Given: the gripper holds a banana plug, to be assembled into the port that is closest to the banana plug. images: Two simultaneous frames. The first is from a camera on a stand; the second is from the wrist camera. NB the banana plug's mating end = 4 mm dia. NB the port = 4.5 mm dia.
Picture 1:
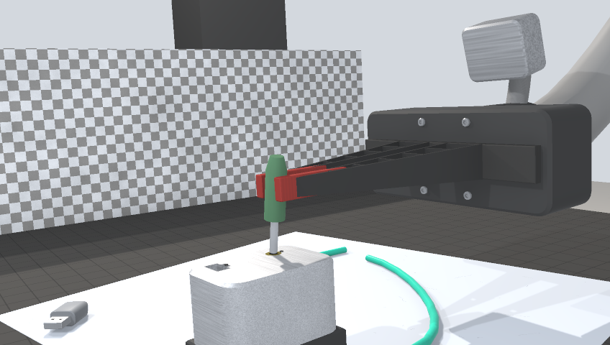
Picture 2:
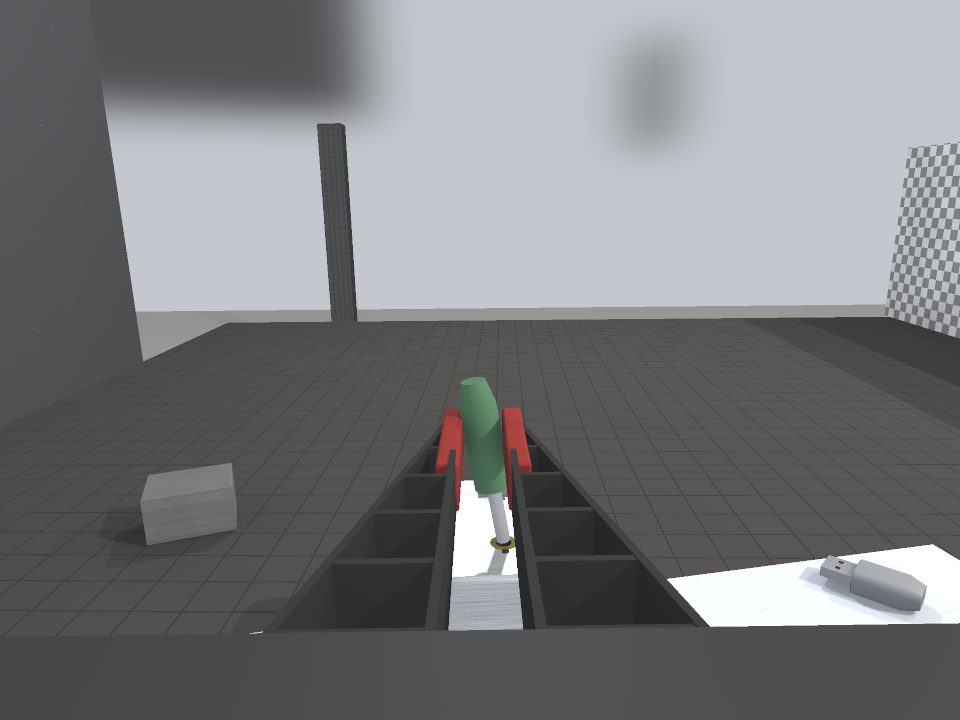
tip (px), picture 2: (503, 541)
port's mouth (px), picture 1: (273, 253)
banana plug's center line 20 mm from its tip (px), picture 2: (491, 479)
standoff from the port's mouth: 0.4 mm
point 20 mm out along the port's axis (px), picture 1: (271, 214)
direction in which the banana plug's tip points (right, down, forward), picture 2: [0.18, 0.95, 0.24]
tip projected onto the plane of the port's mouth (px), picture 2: (503, 542)
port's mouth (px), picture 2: (503, 542)
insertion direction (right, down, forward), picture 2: [0.02, 0.97, 0.25]
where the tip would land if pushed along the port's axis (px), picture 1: (273, 253)
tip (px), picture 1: (273, 252)

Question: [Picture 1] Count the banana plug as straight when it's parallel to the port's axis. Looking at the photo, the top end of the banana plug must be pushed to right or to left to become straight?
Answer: left

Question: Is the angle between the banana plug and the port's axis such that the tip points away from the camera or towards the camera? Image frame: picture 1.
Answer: away

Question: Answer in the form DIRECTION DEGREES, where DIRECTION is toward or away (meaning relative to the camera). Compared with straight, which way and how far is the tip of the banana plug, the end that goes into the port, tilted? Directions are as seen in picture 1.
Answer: away 8
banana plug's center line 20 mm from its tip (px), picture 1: (274, 215)

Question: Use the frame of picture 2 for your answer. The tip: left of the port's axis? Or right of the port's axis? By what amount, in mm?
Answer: 0.0 mm
